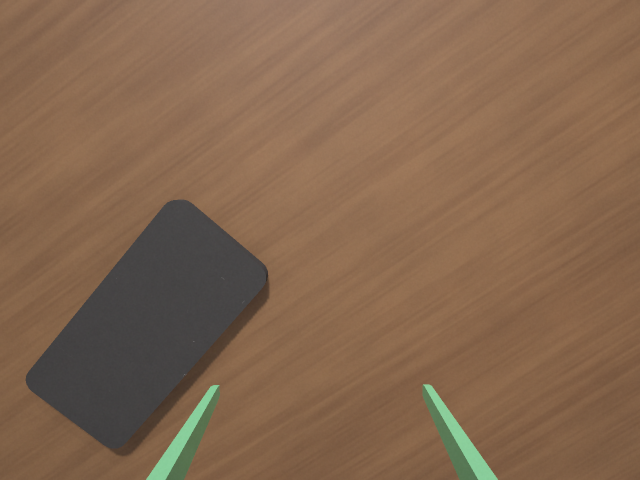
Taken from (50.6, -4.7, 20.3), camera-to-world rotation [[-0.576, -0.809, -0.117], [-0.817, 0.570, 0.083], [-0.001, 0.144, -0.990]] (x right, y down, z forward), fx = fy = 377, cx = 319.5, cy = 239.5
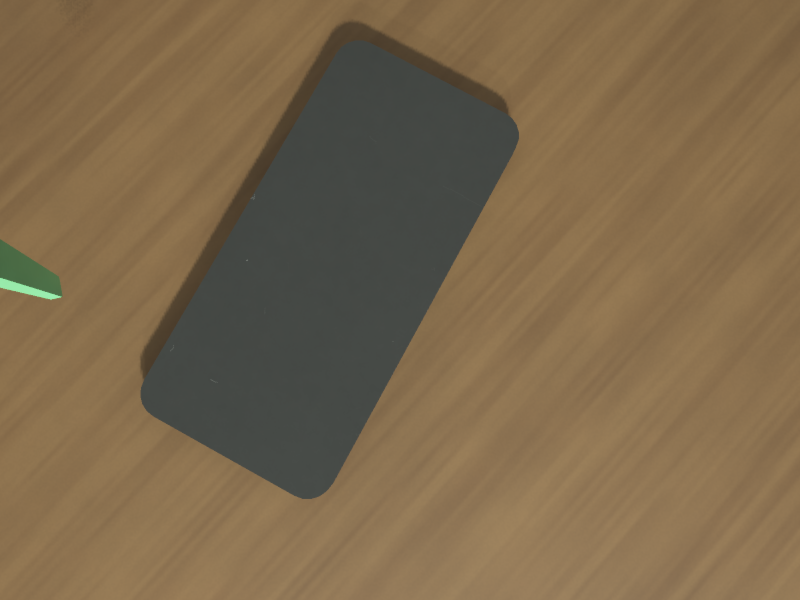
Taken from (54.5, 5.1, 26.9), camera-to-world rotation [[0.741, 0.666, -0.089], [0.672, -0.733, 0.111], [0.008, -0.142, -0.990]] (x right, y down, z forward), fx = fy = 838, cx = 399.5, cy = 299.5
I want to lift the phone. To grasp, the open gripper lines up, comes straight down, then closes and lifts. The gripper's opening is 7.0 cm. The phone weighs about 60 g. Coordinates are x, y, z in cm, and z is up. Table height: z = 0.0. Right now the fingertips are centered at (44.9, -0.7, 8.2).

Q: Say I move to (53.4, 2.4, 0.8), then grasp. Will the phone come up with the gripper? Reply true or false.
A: false

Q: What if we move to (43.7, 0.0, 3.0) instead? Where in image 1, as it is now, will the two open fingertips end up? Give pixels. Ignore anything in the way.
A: (250, 359) and (394, 359)

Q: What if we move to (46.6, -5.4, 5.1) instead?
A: (303, 256) and (474, 255)
